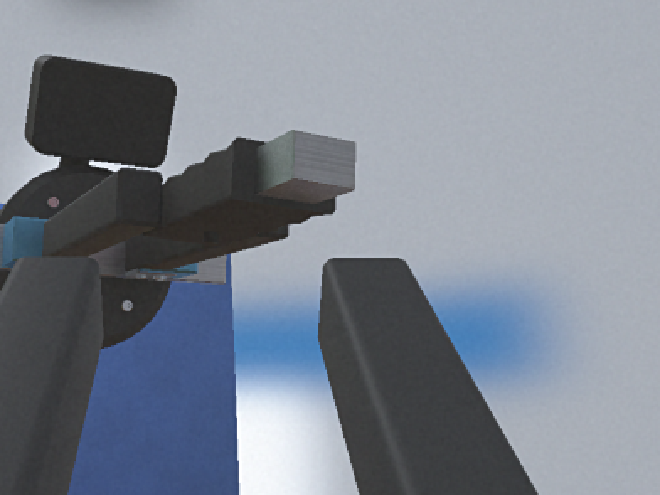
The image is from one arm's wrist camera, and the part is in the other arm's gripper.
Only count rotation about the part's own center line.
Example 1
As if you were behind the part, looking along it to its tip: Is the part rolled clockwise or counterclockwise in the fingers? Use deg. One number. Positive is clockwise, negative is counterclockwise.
-2
